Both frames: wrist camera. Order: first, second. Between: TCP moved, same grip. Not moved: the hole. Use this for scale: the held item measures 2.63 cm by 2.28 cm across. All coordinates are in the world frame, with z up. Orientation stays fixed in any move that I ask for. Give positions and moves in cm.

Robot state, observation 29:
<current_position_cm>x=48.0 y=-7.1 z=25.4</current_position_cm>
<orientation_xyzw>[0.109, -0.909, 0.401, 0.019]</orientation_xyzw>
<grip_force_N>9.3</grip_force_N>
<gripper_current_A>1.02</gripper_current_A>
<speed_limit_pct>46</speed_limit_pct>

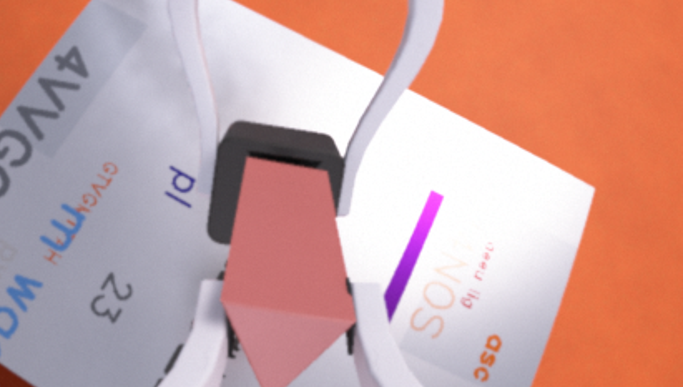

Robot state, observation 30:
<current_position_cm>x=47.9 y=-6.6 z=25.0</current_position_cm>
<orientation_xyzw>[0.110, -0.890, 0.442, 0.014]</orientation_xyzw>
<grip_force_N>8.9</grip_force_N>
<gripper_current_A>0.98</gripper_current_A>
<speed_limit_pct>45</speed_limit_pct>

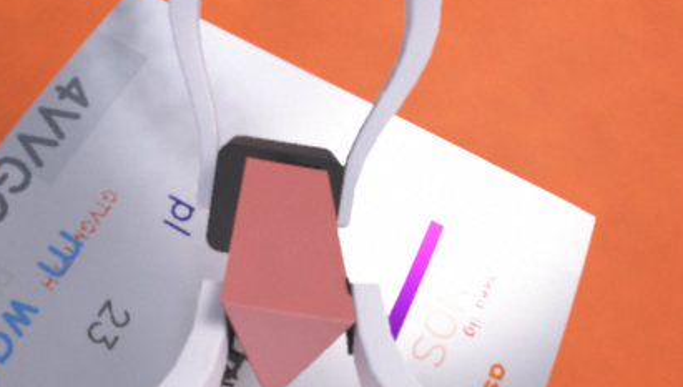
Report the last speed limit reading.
45%
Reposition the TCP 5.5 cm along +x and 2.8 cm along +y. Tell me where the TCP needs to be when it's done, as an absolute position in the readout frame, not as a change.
x=53.4 y=-3.8 z=25.0
